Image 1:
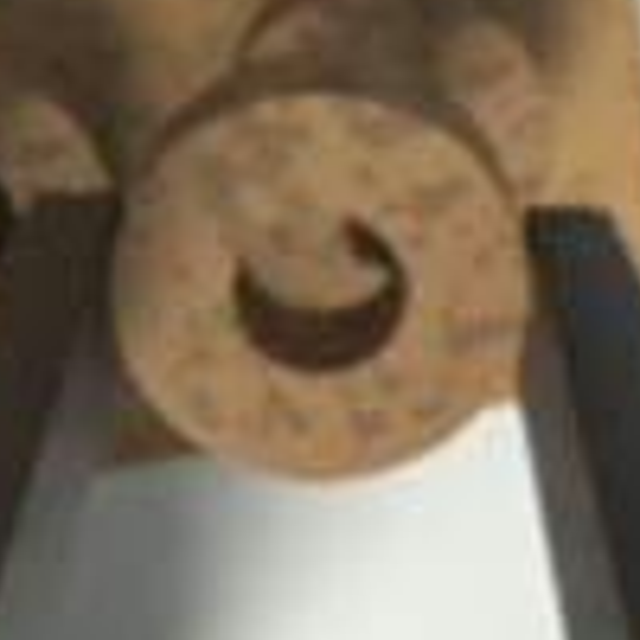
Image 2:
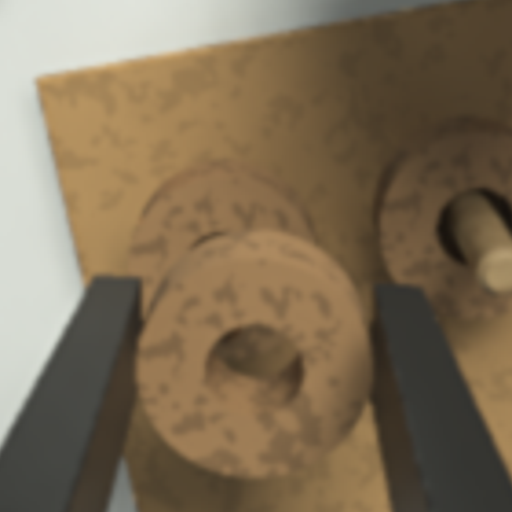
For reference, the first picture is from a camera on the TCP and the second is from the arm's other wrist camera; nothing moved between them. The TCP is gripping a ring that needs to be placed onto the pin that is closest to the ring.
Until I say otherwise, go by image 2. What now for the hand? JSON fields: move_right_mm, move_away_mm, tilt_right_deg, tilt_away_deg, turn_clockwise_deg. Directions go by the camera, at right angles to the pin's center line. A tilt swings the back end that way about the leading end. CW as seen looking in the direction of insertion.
{"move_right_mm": -5.2, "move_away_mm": -0.5, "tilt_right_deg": 0, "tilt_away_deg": 0, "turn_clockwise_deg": 0}
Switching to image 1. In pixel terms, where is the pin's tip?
(389, 237)
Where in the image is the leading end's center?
(321, 233)
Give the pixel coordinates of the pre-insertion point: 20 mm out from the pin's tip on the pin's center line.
(396, 352)
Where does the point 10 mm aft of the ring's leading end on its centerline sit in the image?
(319, 286)
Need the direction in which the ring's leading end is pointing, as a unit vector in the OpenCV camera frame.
[0.01, -0.26, 0.97]
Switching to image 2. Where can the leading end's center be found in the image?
(255, 334)
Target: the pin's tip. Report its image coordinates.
(217, 324)
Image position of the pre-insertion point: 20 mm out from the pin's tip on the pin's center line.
(209, 393)
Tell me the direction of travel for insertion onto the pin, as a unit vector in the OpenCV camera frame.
[0.01, -0.26, 0.97]
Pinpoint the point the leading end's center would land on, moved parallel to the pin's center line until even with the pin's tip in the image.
(255, 330)
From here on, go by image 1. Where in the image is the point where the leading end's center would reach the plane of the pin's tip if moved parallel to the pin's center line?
(321, 226)
